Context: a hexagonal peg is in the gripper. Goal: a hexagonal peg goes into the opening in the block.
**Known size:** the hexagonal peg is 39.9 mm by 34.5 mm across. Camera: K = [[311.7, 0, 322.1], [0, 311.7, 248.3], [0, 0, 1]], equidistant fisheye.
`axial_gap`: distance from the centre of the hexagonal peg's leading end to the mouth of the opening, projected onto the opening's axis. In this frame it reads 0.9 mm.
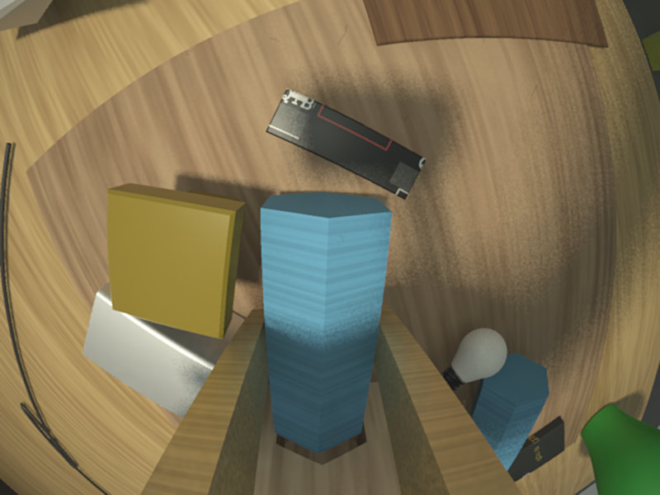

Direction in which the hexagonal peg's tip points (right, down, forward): [-0.03, 0.94, 0.33]
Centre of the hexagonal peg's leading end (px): (317, 415)
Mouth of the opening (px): (320, 424)
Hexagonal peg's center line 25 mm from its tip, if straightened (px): (316, 373)
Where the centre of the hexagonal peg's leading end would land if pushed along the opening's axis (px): (317, 417)
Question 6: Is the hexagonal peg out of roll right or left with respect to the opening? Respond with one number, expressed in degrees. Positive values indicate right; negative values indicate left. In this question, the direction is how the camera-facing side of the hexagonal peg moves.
0
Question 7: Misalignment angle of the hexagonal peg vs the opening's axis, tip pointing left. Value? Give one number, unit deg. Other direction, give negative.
2
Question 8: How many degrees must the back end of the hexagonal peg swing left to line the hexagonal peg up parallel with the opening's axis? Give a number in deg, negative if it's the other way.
2
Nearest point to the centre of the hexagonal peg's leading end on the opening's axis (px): (320, 423)
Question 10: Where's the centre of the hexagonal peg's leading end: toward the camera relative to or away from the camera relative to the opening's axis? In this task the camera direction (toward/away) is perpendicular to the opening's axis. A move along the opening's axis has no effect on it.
Away
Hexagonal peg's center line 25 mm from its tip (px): (319, 373)
